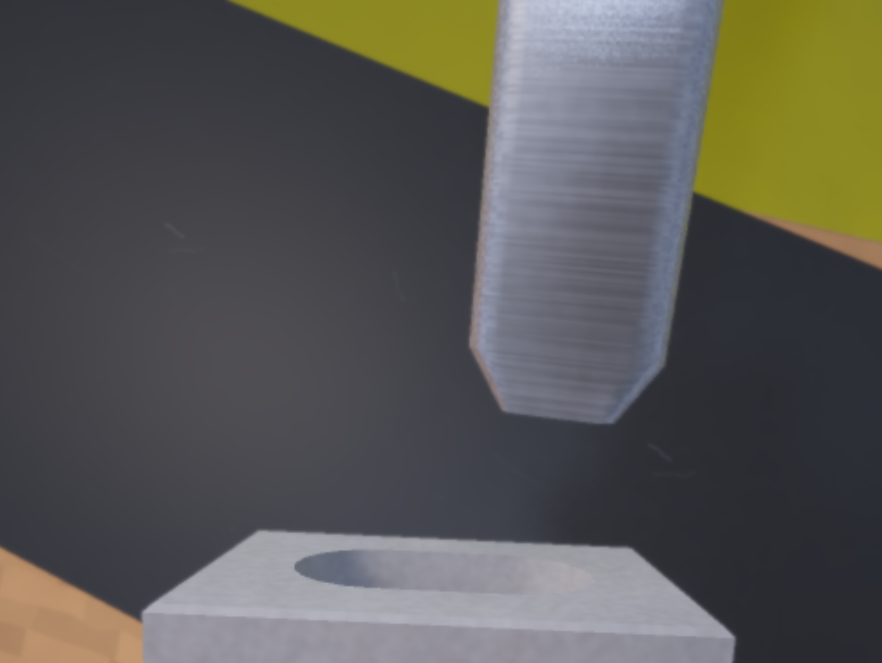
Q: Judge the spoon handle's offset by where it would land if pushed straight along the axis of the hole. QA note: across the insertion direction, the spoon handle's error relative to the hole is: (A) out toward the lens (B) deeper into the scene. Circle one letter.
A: B
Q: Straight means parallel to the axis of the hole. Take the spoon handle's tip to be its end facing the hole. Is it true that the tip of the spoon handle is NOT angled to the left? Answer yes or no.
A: no
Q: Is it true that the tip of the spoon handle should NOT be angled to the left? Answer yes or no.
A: yes
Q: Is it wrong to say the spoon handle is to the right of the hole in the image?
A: No
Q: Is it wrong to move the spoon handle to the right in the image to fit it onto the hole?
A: Yes
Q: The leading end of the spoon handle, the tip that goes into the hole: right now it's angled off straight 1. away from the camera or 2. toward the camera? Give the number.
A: 1
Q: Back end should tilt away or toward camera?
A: away
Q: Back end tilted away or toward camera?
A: toward
